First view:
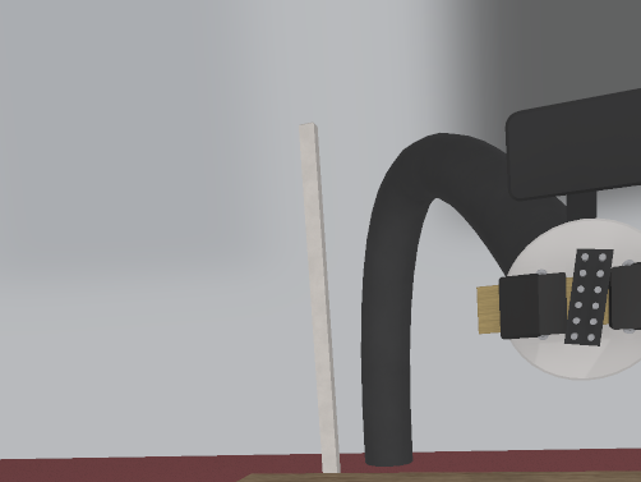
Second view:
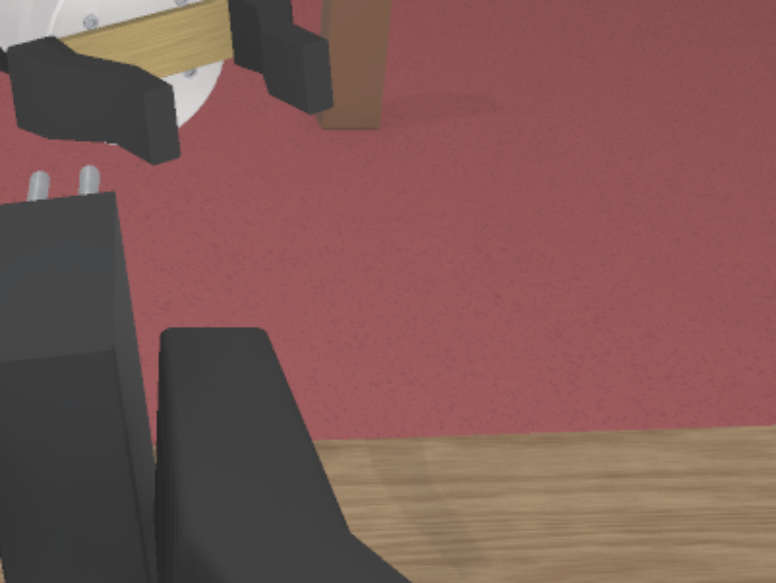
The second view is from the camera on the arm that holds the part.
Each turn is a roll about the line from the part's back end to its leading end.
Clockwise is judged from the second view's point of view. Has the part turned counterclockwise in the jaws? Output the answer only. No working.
yes
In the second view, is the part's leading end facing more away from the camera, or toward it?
away
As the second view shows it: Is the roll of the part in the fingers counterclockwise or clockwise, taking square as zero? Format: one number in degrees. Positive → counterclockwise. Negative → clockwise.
8.6
